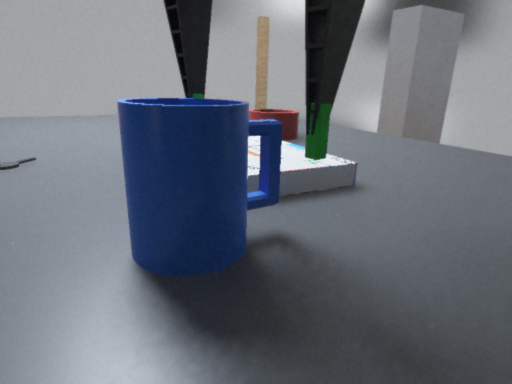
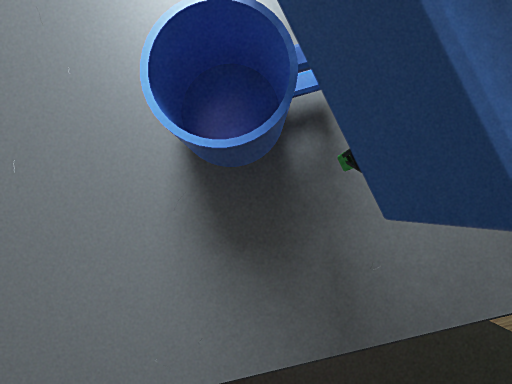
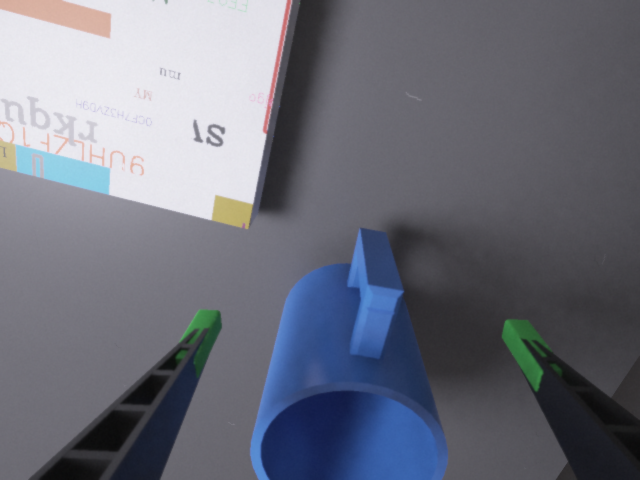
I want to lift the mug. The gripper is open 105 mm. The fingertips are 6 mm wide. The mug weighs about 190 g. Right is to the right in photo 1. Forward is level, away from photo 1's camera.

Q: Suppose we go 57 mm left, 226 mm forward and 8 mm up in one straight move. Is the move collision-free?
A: No
